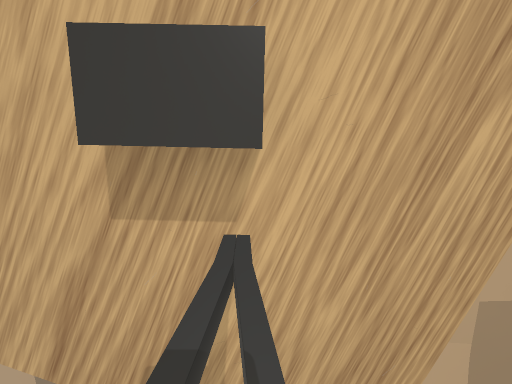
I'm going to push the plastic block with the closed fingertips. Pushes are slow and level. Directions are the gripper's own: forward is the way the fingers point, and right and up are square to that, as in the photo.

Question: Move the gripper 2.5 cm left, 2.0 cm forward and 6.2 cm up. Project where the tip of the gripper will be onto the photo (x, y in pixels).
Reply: (187, 116)

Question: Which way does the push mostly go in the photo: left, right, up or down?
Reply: up

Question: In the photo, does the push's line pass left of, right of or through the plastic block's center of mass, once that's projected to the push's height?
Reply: Through it

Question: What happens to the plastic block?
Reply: It slides along with almost no turn.
